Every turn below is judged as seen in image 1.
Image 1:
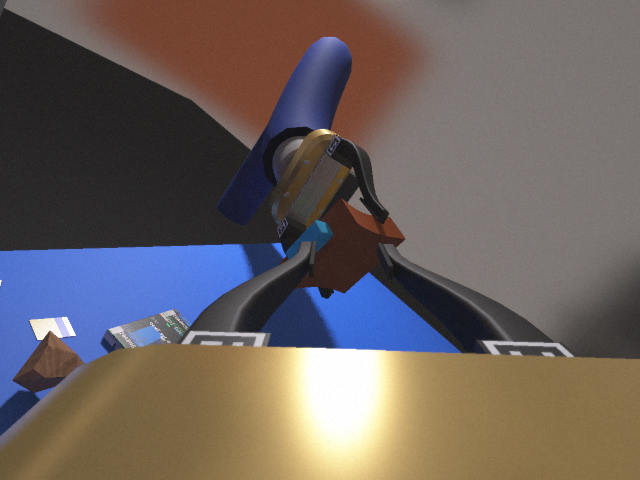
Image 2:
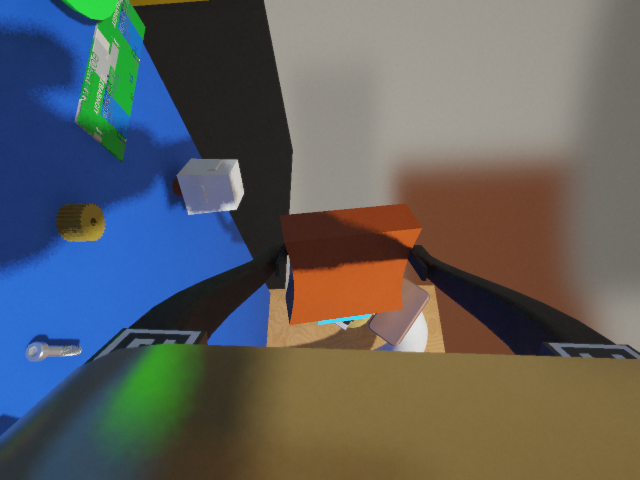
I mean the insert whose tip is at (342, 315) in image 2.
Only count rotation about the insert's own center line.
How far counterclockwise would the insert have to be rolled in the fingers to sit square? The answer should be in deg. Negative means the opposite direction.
12
